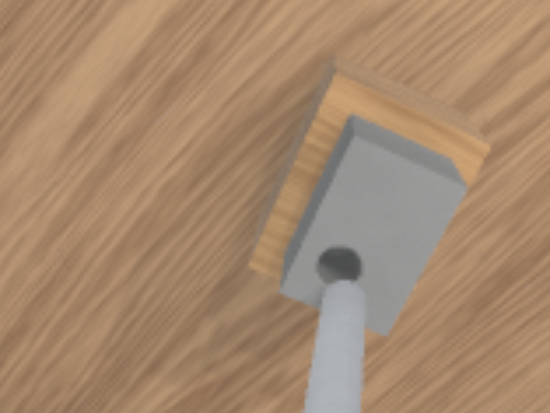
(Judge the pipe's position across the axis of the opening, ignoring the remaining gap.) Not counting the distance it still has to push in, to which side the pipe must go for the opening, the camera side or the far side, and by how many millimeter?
To the camera side, 9.0 mm.
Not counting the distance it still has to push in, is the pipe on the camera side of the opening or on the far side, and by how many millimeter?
On the far side, 9.0 mm.
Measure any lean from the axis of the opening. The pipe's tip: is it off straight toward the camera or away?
Away, by 2°.
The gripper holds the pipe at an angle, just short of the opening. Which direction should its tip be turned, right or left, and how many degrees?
Left, 3 degrees
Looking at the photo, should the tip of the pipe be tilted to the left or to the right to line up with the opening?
To the left.
